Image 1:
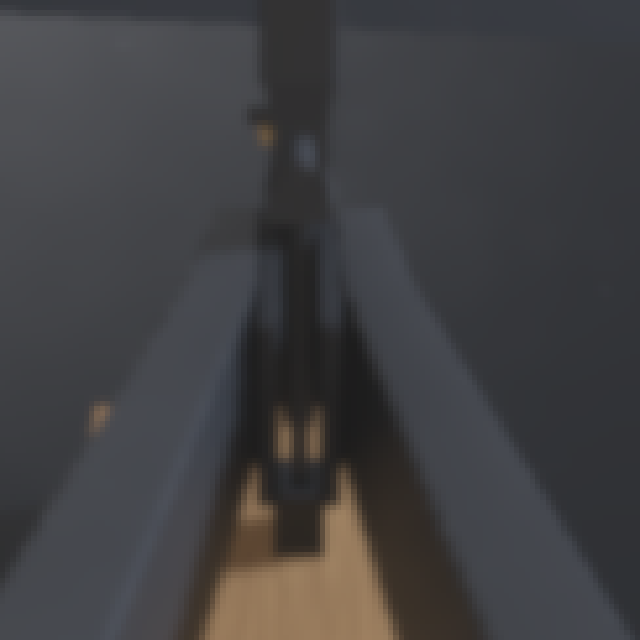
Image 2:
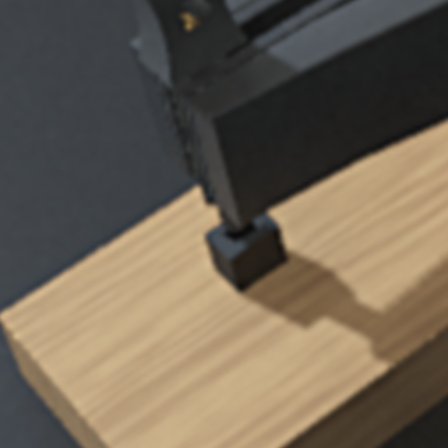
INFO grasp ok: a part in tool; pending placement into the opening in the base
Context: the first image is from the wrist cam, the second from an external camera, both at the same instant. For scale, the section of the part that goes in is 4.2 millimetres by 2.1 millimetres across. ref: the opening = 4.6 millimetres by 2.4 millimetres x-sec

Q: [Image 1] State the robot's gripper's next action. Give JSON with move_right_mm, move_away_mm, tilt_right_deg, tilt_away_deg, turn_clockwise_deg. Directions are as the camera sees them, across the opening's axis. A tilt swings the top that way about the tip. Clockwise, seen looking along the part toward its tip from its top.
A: {"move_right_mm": 0.0, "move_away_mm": 0.0, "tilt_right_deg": 0, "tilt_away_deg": 0, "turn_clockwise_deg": 0}
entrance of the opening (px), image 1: [298, 477]
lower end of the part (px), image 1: [299, 466]
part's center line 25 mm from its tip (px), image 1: [299, 255]
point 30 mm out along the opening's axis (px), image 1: [298, 224]
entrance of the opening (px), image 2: [241, 229]
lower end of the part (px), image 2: [239, 221]
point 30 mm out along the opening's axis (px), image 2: [197, 64]
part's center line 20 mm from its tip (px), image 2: [210, 114]
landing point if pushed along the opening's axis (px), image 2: [241, 229]
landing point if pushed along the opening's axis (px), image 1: [299, 477]
